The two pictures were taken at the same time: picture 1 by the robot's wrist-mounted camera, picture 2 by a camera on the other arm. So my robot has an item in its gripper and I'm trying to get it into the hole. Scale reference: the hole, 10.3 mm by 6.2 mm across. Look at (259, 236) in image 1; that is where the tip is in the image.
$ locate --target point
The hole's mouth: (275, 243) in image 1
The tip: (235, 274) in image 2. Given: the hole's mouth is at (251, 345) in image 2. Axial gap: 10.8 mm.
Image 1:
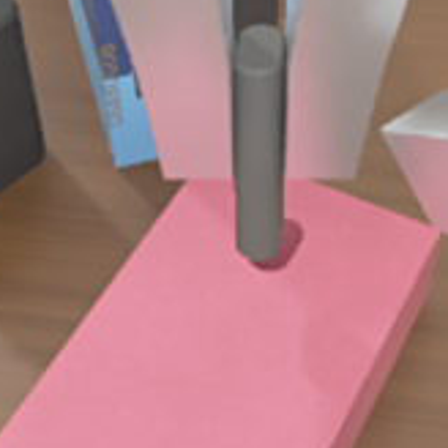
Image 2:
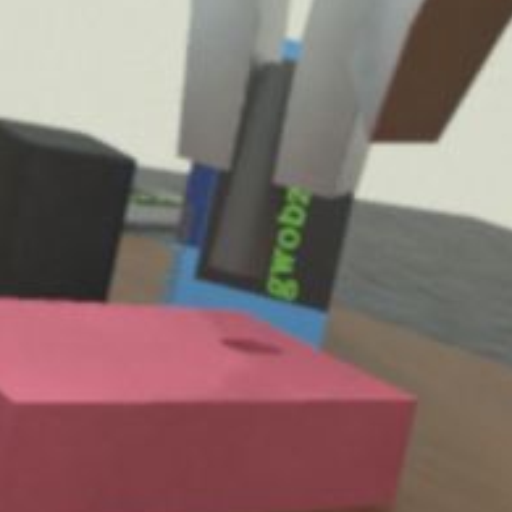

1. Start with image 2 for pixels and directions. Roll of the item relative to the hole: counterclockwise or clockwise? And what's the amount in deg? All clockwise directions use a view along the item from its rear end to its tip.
Counterclockwise, 20.4°
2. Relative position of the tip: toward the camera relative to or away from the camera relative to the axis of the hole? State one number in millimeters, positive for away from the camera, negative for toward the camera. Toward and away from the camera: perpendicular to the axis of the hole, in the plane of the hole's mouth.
-6.1
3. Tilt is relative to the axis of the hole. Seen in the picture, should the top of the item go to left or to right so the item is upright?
left
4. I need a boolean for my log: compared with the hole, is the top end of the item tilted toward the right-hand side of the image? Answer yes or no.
yes
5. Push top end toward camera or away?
toward
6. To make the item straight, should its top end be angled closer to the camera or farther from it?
It should be angled closer to the camera.
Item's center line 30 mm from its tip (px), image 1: (259, 50)
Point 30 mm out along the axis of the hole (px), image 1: (278, 95)
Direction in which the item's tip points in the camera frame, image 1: [0.00, 0.79, 0.62]
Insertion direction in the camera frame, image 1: [0.00, 0.70, 0.71]
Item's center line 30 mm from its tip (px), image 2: (289, 72)
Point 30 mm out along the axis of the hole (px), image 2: (295, 148)
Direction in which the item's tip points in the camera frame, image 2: [-0.27, 0.96, -0.06]
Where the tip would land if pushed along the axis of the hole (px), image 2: (218, 347)
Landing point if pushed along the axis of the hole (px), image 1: (259, 284)
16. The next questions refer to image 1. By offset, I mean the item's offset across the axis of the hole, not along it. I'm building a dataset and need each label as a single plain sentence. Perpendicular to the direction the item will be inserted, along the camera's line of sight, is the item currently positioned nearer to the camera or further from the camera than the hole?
It is positioned nearer to the camera.
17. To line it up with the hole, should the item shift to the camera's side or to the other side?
the other side
